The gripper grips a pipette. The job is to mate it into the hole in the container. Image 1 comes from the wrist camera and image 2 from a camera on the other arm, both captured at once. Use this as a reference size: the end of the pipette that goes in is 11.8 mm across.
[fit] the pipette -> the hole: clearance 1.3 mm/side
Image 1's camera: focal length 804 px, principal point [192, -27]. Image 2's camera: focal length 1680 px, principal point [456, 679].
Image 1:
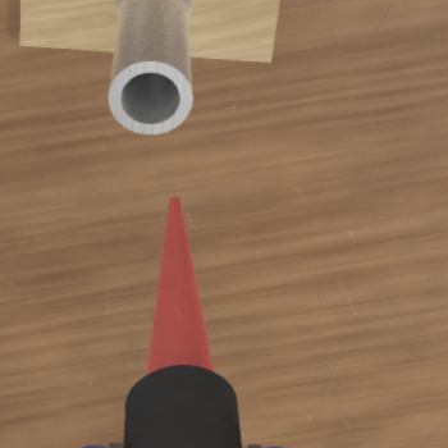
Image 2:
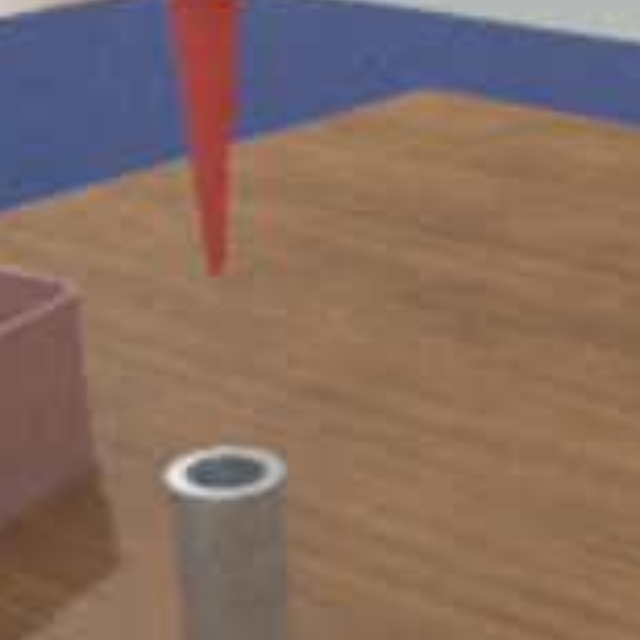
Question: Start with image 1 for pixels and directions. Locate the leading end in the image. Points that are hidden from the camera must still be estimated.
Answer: [174, 201]

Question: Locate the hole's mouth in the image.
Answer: [150, 98]

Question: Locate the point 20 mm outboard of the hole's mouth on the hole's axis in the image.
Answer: [148, 145]

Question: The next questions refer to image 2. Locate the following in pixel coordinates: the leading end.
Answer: [215, 273]

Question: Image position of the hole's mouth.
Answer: [225, 472]

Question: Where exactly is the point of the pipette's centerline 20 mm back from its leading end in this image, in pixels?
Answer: [209, 152]

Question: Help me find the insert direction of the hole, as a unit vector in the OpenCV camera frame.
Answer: [-0.01, 0.85, 0.53]

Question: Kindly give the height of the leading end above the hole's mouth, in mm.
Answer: 33

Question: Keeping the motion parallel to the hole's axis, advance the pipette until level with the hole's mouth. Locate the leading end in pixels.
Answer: [228, 454]

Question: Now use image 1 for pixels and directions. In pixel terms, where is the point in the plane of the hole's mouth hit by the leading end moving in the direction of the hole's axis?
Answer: [173, 115]

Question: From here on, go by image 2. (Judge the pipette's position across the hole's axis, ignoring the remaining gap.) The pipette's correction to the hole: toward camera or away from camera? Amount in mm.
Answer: Toward camera, 7 mm.

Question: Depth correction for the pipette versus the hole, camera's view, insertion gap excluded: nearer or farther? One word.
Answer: nearer

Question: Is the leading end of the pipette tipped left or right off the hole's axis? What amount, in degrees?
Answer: 1.3° left

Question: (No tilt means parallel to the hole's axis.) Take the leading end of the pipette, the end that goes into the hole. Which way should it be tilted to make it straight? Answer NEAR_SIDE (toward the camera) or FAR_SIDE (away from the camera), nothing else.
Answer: FAR_SIDE
